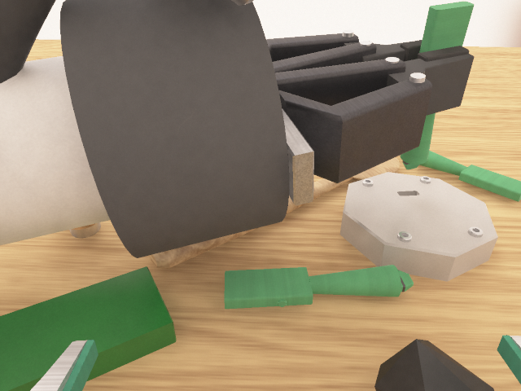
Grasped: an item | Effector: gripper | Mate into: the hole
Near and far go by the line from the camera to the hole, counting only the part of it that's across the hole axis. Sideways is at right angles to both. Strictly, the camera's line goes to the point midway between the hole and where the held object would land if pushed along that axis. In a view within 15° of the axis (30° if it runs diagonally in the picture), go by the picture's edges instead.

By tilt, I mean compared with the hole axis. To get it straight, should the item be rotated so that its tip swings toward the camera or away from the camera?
Toward the camera

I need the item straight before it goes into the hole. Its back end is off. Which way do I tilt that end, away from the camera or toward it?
Away from the camera.

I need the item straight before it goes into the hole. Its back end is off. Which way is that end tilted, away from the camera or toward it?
Toward the camera.

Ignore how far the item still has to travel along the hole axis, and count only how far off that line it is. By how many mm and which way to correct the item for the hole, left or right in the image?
1 mm right

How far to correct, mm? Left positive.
-1 mm

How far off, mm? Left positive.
1 mm

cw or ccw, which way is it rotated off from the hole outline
ccw

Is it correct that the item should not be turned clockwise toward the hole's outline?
No
